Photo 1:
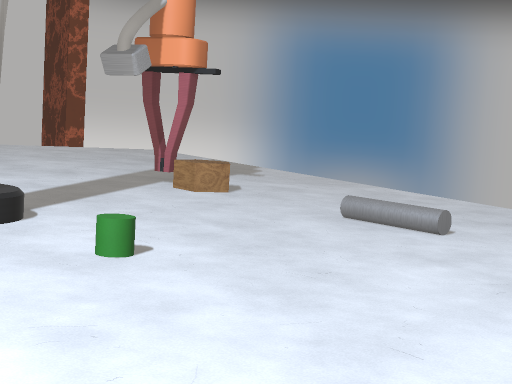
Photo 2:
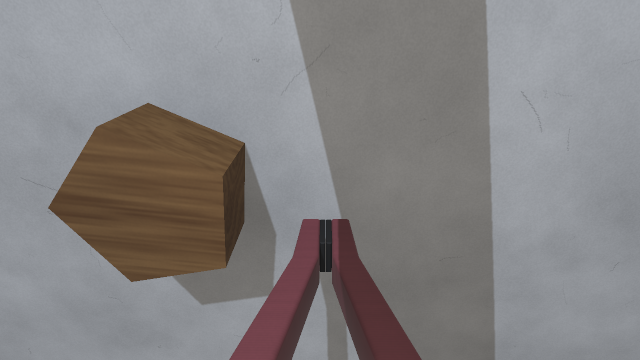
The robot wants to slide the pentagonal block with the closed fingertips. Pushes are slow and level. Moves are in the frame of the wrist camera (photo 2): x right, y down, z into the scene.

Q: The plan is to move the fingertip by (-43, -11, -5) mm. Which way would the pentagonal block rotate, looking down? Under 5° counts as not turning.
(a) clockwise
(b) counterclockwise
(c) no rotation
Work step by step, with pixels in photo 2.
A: The push goes from (325, 233) to (217, 208).
In photo 2, it goes mostly left.
The center of mass is at (166, 195).
The push's line passes through the center of mass.
Pushing left, through the center of mass, slides it with almost no turn.
Answer: c
